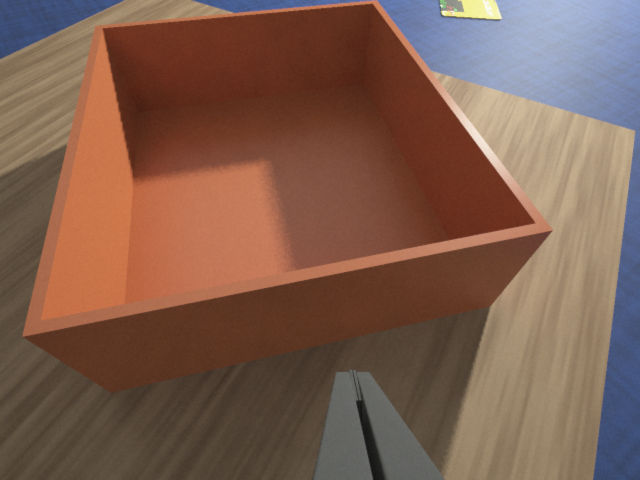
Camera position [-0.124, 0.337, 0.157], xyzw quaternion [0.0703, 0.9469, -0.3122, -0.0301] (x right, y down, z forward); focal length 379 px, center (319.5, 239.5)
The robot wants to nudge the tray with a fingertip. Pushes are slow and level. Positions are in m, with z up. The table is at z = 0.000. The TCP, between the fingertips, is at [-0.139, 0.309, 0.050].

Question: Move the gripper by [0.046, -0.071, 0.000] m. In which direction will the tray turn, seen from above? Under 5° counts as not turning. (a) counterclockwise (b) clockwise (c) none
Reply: b

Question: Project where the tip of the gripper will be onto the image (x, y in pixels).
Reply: [193, 209]
